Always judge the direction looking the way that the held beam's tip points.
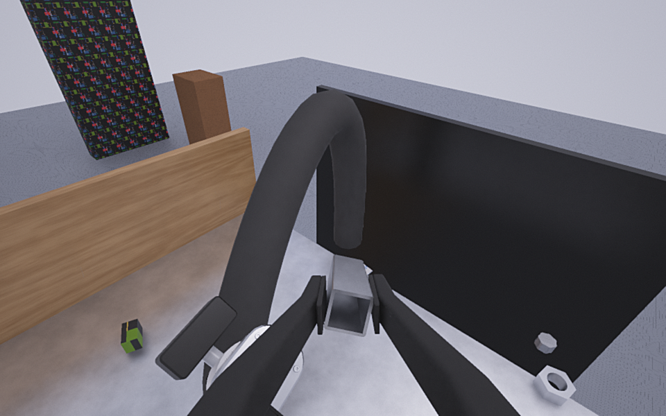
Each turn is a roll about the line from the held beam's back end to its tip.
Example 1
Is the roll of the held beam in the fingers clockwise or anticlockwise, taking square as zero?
clockwise
